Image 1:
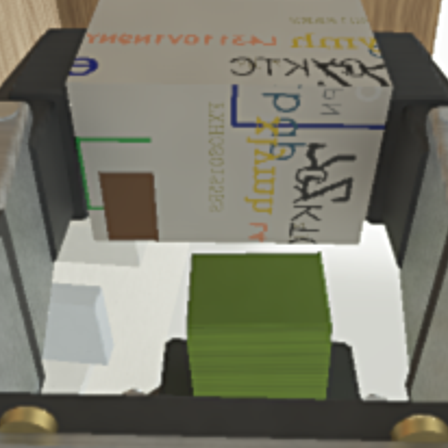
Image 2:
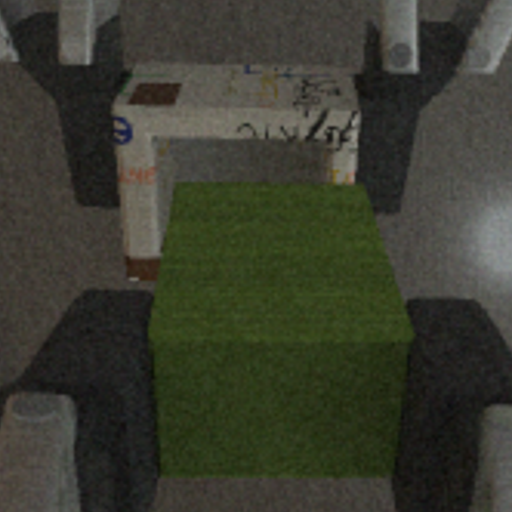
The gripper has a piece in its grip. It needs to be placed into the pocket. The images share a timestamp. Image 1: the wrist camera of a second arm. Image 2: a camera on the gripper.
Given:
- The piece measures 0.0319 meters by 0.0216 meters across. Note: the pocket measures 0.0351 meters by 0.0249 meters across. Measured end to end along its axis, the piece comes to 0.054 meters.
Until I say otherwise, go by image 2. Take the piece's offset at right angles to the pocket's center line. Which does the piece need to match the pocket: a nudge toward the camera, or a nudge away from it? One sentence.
It needs a nudge away from the camera.
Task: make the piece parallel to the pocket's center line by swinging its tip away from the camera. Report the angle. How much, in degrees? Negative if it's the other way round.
-1
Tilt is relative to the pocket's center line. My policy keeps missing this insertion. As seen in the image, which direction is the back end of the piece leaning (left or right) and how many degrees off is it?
Right, 3 degrees
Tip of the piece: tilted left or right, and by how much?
Left by 3°
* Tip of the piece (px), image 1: [257, 286]
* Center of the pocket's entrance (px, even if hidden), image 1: [231, 182]
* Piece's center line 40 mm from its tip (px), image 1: [258, 382]
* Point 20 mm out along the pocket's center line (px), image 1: [230, 247]
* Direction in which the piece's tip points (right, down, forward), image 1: [-0.05, -0.81, -0.59]
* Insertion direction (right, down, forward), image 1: [0.00, -0.80, -0.60]
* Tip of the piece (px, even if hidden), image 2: [268, 241]
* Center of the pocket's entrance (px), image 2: [240, 200]
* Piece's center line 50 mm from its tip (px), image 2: [278, 394]
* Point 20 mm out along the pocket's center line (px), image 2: [235, 240]
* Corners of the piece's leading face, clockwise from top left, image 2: [179, 184], [359, 185], [350, 294], [183, 293]
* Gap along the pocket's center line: 28.8 mm
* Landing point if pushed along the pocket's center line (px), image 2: [271, 183]
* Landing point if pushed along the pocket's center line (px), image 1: [263, 195]
